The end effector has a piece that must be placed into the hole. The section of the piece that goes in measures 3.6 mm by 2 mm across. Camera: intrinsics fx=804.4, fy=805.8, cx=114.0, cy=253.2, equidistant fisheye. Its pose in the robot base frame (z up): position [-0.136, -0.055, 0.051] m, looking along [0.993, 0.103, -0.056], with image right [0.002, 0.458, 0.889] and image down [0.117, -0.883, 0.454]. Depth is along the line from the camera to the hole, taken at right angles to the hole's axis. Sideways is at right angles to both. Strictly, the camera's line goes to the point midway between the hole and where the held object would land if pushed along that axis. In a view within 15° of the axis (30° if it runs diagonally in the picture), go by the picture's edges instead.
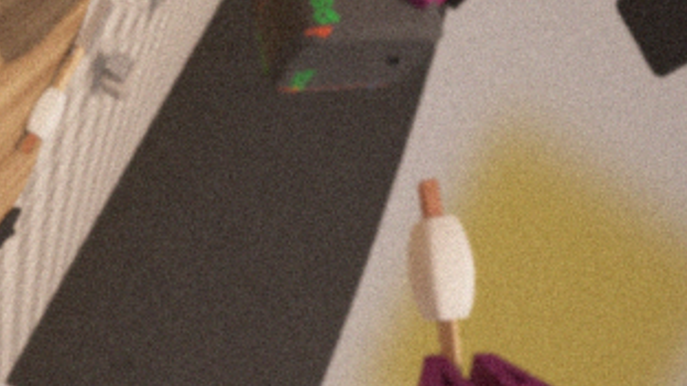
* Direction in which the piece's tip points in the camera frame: [-0.10, -0.99, 0.11]

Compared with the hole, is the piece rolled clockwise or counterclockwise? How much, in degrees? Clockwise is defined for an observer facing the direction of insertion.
Can't tell exactly from this view: probably between 6.0° clockwise and 36.0° counterclockwise. A closer look or another angle would help.

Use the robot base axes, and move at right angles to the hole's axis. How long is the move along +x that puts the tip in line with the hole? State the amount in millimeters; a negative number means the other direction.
6
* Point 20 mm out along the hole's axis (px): (413, 191)
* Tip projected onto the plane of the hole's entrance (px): (402, 48)
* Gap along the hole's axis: 20 mm

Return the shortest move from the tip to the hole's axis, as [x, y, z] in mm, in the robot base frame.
[5.8, 0.1, 0.1]

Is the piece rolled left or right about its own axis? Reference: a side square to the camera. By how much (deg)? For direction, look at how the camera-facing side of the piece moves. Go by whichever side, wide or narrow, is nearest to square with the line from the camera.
Hard to tell from this view: somewhere between 6.0° left and 36.0° right. A closer look or another angle would help.

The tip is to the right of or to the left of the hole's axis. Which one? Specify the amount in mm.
2 mm right

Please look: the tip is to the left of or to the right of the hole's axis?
Right

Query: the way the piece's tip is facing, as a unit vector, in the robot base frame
[0.00, 0.84, -0.55]

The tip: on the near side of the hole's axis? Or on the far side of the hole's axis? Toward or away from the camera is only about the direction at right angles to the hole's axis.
Near side

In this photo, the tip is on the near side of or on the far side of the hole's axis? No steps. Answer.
Near side
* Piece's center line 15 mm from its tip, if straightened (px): (442, 287)
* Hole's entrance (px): (391, 62)
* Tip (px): (426, 181)
